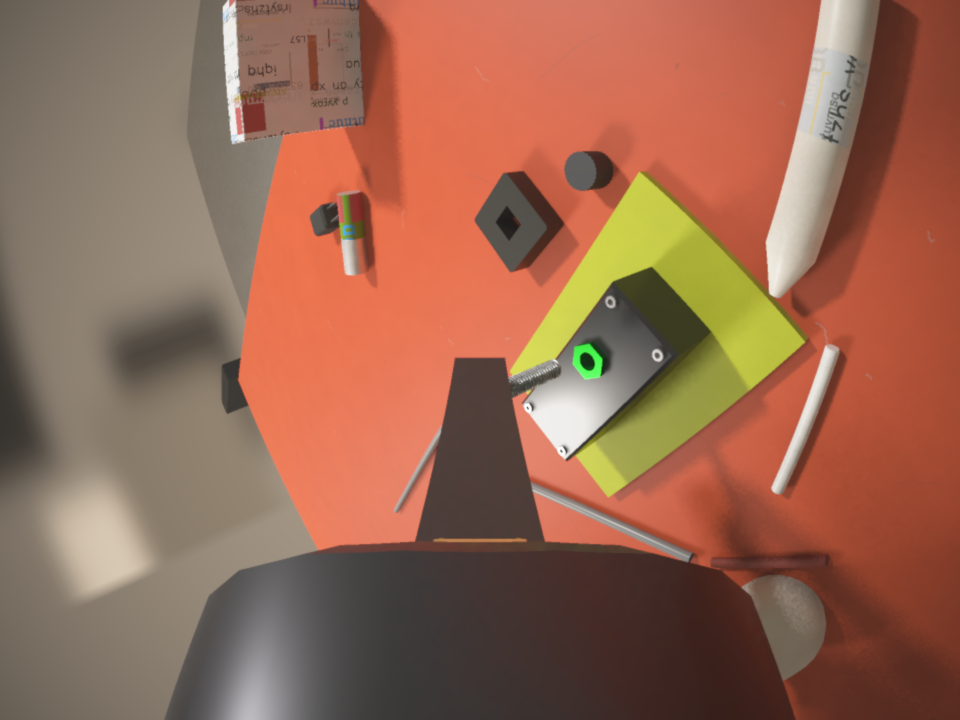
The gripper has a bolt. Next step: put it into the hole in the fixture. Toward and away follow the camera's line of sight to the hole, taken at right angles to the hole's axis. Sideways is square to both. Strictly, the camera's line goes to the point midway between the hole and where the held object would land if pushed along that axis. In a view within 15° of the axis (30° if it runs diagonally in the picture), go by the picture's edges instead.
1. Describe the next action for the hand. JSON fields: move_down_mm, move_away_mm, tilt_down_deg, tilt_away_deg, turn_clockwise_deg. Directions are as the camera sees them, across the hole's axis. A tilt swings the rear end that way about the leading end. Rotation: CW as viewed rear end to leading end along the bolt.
{"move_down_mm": 3.9, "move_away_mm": 0.5, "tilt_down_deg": 3, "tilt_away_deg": -4, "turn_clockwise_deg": 0}
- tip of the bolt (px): (555, 368)
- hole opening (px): (587, 361)
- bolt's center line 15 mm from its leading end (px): (527, 380)
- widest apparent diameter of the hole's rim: 20 px
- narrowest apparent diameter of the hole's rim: 15 px
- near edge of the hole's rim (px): (593, 358)
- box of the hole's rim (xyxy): [579, 352, 595, 371]
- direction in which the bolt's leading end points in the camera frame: [0.80, -0.31, 0.51]
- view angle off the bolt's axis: 52 degrees
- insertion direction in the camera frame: [0.75, -0.33, 0.58]

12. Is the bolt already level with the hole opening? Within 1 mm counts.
no
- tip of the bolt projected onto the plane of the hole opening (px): (583, 353)
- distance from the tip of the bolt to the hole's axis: 0.004 m
